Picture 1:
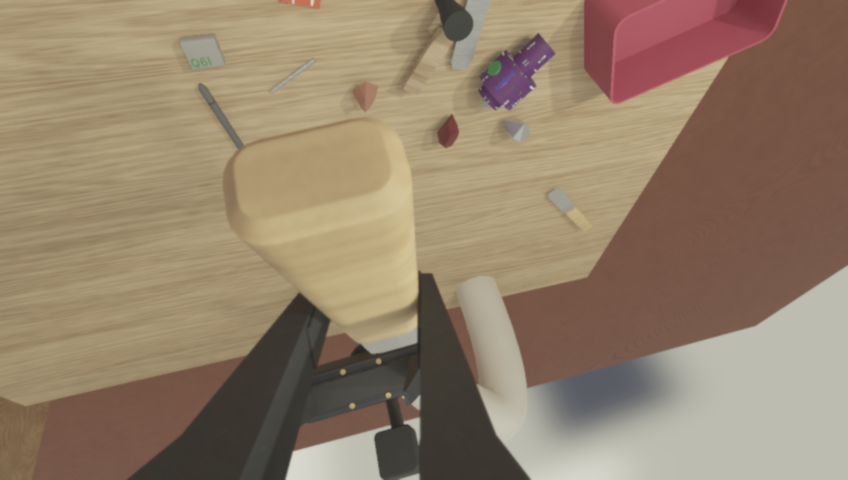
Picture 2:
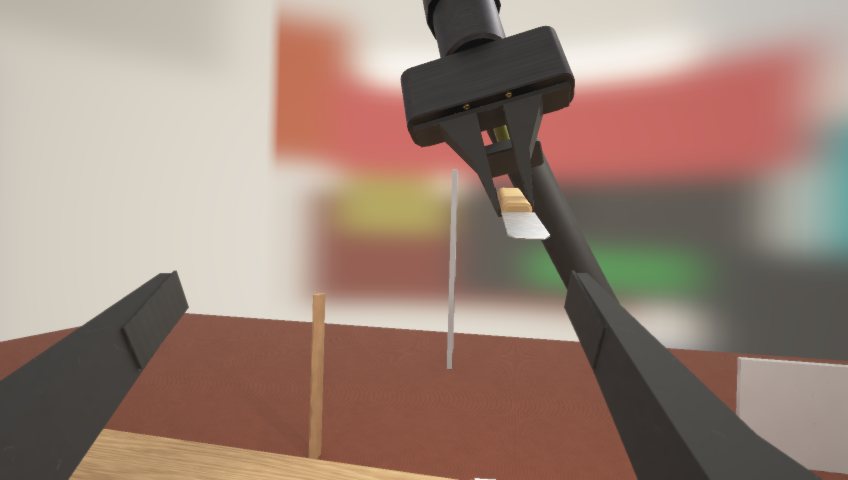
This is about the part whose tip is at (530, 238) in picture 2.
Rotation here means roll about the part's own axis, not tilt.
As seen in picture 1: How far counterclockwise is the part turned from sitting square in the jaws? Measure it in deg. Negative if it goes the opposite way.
15
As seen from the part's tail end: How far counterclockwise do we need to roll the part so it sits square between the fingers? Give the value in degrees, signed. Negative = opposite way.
-15
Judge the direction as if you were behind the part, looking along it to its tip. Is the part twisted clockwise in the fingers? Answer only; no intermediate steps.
No
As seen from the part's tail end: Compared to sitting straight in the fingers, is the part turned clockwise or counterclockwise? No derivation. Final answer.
Counterclockwise
